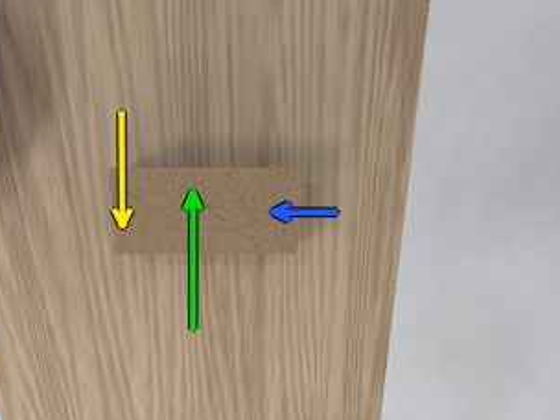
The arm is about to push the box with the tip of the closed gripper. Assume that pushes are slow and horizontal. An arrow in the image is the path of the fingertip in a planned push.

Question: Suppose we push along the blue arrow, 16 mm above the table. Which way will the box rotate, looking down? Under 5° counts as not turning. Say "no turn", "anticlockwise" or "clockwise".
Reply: no turn
